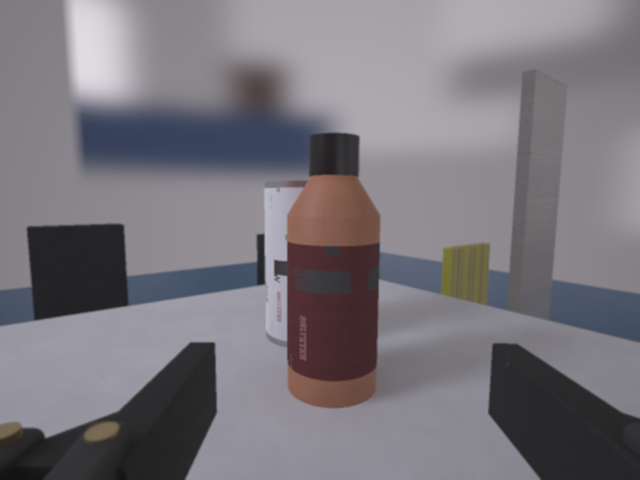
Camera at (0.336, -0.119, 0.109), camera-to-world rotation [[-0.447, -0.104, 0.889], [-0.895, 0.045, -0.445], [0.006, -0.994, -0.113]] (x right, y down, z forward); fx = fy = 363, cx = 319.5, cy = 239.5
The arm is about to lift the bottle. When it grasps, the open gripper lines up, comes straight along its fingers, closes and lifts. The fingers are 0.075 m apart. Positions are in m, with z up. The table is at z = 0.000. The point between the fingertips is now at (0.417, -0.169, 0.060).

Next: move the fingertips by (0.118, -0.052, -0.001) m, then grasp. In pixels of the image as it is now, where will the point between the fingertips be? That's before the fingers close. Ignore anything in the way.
(324, 278)

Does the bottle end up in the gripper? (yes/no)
yes

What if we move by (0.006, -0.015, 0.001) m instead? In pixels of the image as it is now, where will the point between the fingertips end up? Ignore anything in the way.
(383, 357)

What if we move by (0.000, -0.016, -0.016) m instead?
(399, 416)

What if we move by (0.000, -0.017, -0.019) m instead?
(399, 428)

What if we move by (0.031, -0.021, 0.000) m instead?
(356, 330)
